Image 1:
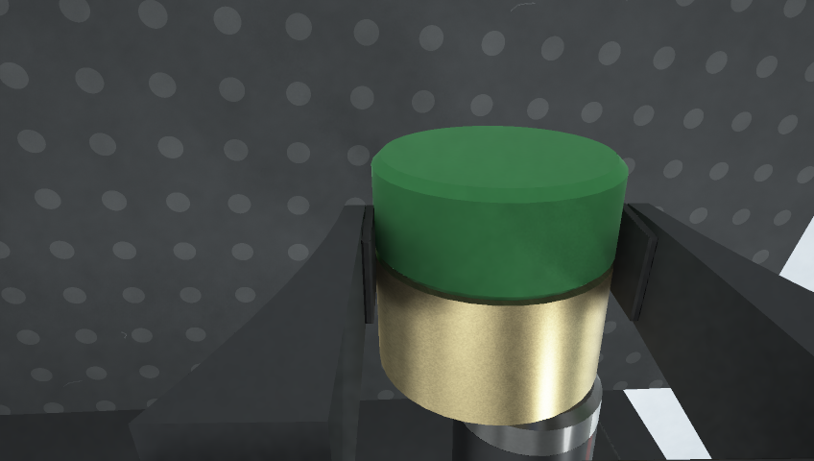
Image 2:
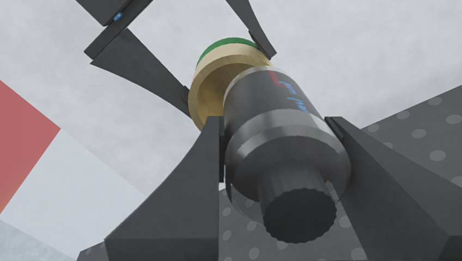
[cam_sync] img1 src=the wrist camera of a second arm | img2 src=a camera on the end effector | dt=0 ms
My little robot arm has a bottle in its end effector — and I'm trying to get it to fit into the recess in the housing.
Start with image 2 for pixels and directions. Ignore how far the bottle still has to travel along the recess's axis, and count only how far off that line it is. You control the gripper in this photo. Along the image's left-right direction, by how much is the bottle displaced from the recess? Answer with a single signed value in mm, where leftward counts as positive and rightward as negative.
-11.2 mm
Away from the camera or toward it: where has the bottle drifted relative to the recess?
Toward it
